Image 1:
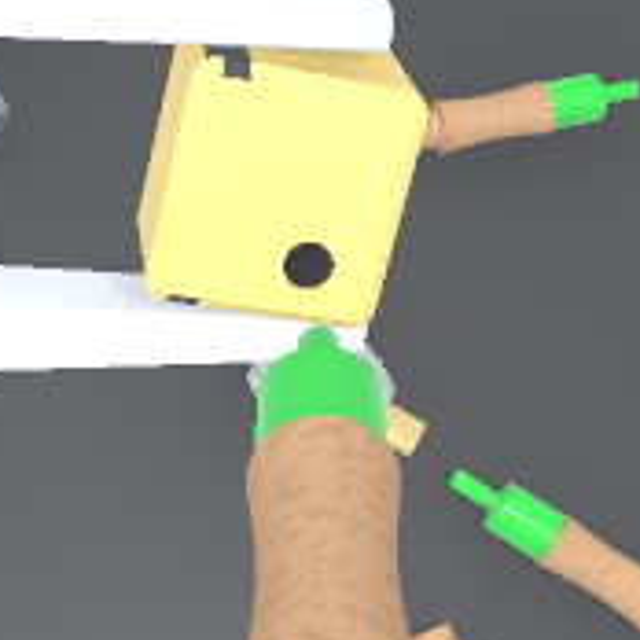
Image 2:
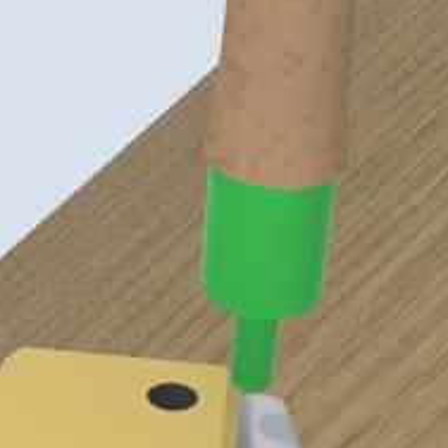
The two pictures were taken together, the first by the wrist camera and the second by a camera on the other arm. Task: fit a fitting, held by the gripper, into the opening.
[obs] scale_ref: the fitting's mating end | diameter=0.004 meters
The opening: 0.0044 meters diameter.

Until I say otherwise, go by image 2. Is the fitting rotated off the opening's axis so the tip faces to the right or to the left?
left

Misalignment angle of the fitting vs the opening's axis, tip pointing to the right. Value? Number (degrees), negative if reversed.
-2
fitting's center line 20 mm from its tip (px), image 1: (322, 457)
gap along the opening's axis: 1.1 mm

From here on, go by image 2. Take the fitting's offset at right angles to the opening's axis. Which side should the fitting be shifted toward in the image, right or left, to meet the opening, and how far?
Left, 7.2 mm

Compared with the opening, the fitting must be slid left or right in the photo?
Left
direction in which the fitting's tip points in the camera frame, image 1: [-0.01, -0.35, 0.94]
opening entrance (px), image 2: (172, 396)

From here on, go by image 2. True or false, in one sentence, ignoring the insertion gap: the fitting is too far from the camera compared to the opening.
True, it is too far from the camera.

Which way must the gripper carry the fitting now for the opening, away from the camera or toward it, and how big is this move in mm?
Toward the camera, 2.2 mm.
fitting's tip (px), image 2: (251, 379)
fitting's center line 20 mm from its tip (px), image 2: (270, 192)

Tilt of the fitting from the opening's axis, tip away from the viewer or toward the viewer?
away

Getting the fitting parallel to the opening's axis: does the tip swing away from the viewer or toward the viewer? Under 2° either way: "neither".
toward
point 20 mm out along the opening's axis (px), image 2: (179, 195)
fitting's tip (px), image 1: (318, 344)
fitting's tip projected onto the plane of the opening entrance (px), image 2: (250, 389)
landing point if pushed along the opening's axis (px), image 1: (317, 339)
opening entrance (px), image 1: (308, 265)
